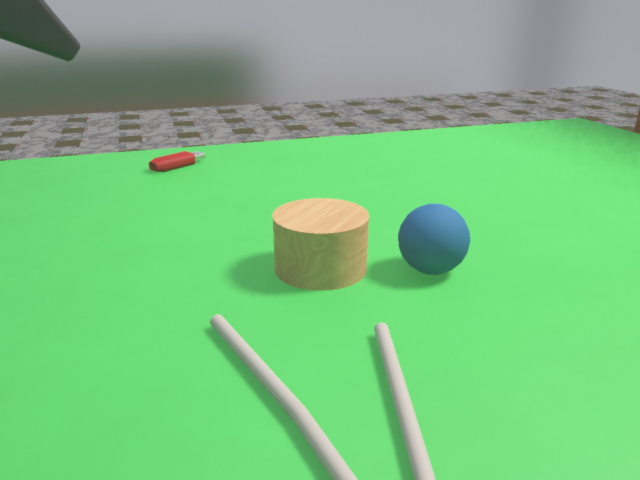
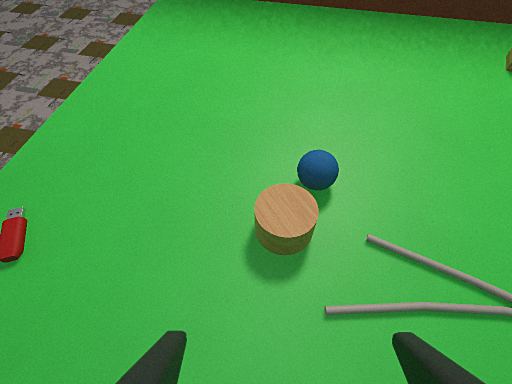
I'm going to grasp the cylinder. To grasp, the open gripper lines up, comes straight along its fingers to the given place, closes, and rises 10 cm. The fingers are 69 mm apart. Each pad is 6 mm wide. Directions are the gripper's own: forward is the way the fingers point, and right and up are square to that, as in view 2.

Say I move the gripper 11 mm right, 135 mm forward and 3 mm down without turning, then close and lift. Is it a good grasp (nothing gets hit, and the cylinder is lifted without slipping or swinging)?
Yes.

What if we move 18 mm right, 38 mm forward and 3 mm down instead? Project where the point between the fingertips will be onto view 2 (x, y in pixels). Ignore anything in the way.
(320, 285)

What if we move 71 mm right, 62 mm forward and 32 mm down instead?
(405, 308)
